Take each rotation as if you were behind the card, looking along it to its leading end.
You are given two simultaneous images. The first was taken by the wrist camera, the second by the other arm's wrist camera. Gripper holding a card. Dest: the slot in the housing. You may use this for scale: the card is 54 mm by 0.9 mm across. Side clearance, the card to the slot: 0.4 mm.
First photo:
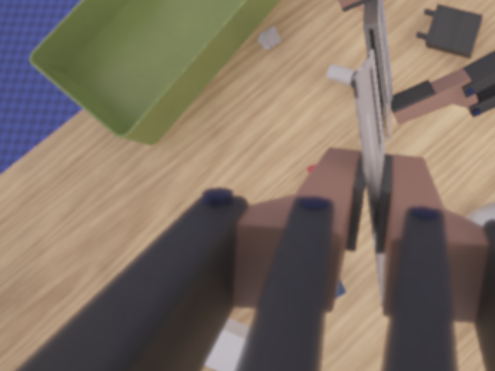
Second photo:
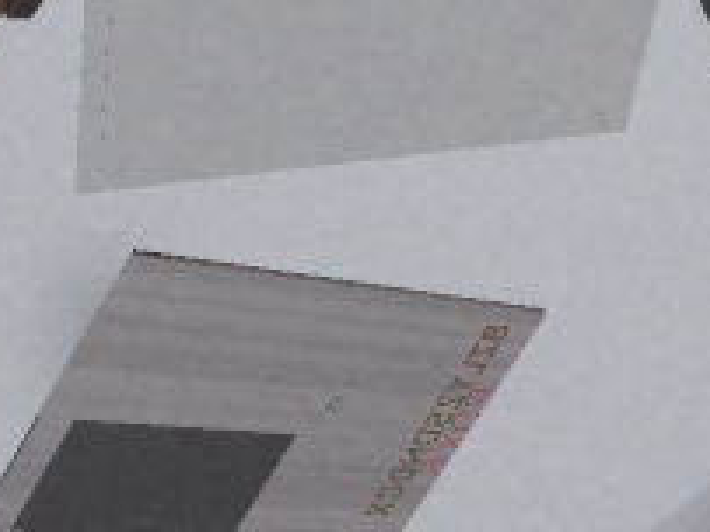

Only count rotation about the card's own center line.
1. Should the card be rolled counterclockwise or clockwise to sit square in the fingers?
Clockwise
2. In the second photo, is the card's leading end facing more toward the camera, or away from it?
Toward
